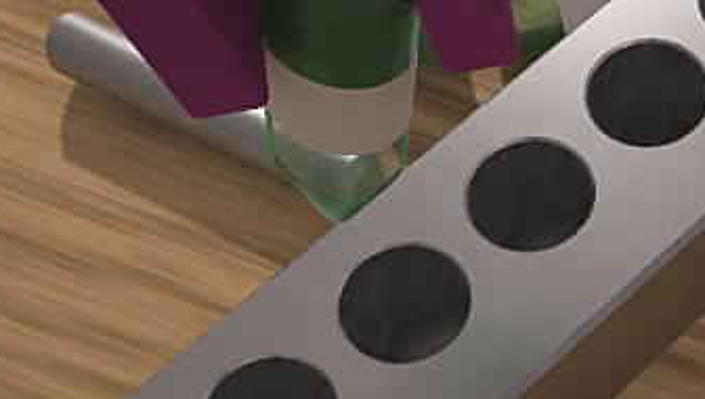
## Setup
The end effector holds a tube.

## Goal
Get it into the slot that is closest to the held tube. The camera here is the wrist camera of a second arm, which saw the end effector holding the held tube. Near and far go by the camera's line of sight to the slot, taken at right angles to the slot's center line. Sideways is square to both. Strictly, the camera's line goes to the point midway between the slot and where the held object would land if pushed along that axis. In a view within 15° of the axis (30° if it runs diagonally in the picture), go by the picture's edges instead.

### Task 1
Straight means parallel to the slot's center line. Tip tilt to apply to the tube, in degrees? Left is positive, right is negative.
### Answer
-18.8°

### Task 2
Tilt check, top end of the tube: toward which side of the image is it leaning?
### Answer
Right

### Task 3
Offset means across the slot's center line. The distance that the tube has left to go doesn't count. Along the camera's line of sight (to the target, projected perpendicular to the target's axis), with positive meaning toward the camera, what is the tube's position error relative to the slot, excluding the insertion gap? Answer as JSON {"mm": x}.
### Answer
{"mm": -1.9}

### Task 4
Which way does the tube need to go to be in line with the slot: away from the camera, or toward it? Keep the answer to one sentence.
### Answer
It needs to go toward the camera.
